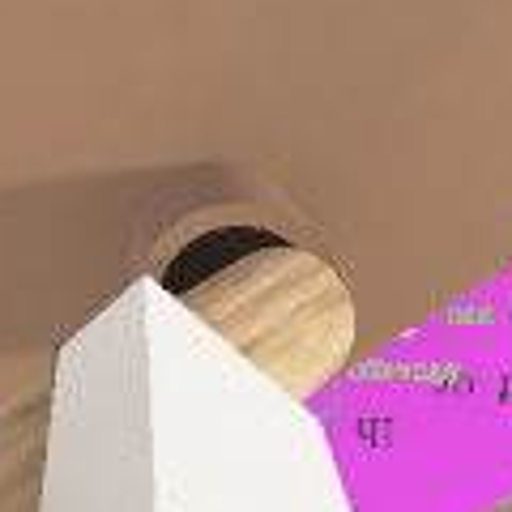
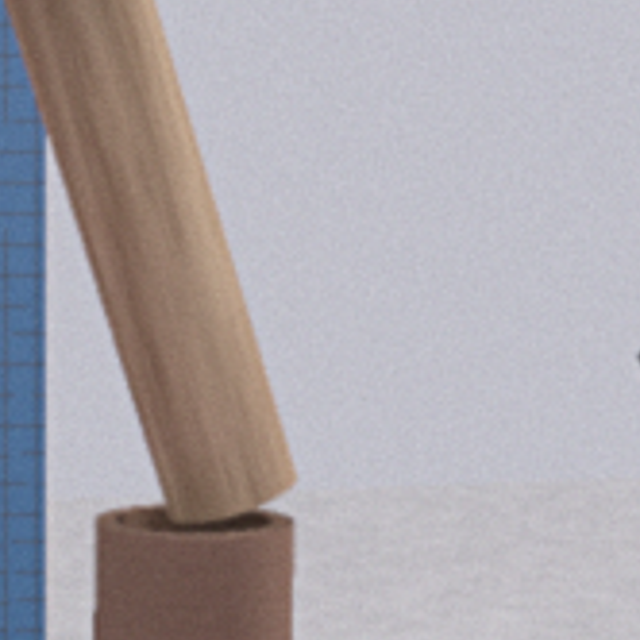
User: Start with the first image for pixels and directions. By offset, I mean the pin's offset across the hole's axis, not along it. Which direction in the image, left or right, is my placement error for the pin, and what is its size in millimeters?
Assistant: Right, 3.5 mm
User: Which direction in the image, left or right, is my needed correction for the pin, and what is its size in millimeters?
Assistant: Left, 3.5 mm
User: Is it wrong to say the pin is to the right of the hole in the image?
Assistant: No
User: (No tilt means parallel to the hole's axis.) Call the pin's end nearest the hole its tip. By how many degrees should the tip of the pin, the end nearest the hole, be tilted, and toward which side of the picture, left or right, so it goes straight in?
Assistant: 19° to the left
